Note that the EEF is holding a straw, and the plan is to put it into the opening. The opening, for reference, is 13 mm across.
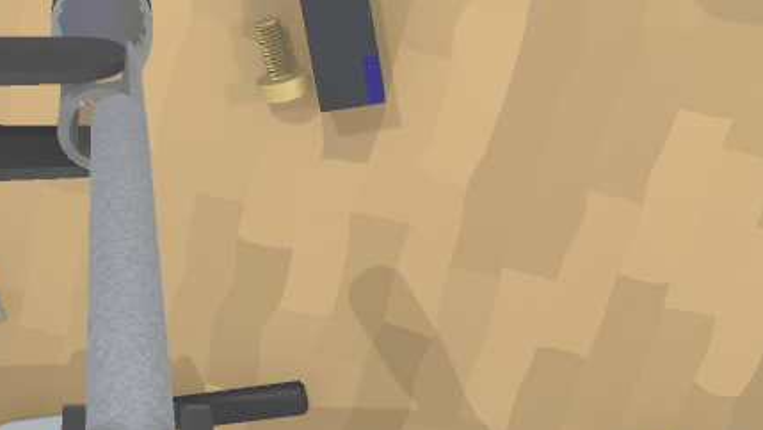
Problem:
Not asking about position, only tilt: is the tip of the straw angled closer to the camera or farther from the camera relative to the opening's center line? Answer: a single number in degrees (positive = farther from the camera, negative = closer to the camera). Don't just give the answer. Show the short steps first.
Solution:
If it were straight, the straw would be seen about 22° from end-on
It's seen about 22° from end-on
Its tail end leans 22 - 22 = 0°
Answer: 0

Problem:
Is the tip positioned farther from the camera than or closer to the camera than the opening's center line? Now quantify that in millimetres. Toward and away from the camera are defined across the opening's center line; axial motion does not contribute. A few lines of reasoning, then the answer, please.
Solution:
Tip at (119, 120), opening at (102, 130)
Gap along the axis ≈ 0.6 mm
Pushed straight in, it lands at (118, 119)
Its miss has a component of 10.8 px closer to the camera
Scale that way ≈ 4.79 px/mm
Offset = 10.8 / 4.79 = 2.3 mm
Answer: Closer, 2.3 mm

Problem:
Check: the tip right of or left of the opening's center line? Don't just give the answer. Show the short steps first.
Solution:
Tip at (119, 120), opening at (102, 130)
Gap along the axis ≈ 0.6 mm
Pushed straight in, it lands at (118, 119)
Its miss has a component of 16.9 px right
Scale that way ≈ 5.17 px/mm
Offset = 16.9 / 5.17 = 3.3 mm
Answer: Right
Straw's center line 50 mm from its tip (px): (123, 237)
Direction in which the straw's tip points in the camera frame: [-0.02, -0.34, 0.94]
